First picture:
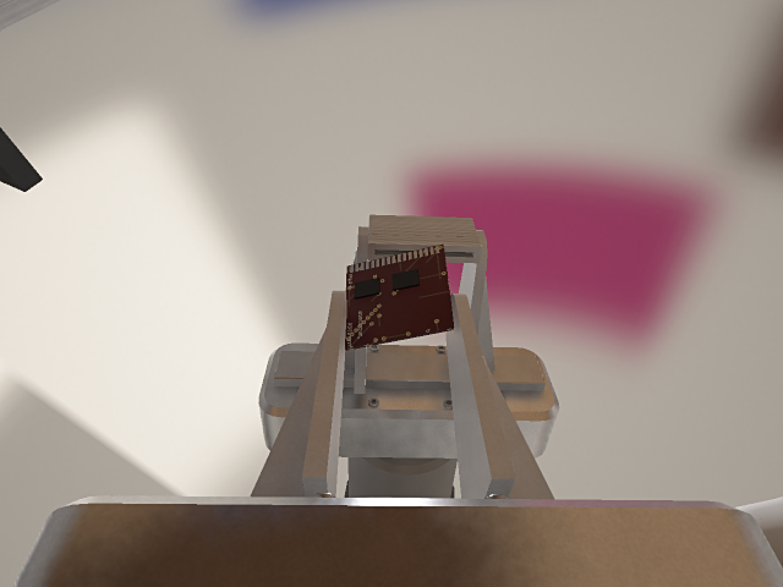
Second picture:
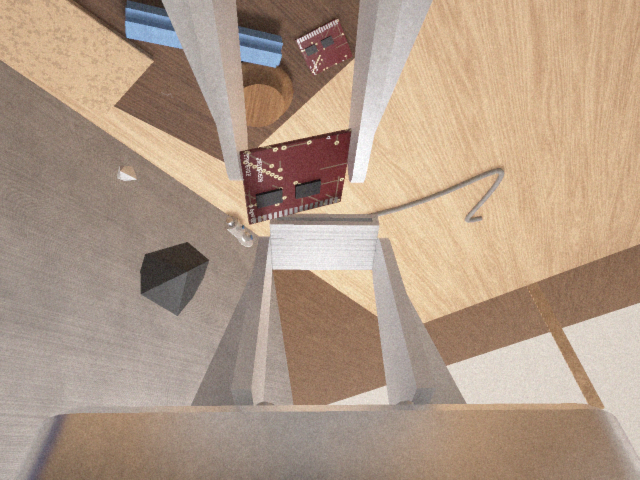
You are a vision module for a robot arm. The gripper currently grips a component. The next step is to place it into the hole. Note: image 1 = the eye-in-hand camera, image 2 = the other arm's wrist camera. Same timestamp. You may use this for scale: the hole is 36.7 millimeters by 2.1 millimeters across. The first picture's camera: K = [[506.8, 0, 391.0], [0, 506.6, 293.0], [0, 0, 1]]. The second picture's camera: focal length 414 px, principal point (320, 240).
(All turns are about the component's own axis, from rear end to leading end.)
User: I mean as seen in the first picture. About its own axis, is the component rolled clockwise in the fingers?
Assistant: no
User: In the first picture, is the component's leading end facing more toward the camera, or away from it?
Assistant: away
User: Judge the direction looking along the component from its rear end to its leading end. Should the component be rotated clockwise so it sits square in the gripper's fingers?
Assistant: yes
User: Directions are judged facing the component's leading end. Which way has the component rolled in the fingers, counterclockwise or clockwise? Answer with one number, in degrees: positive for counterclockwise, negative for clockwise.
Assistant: -19
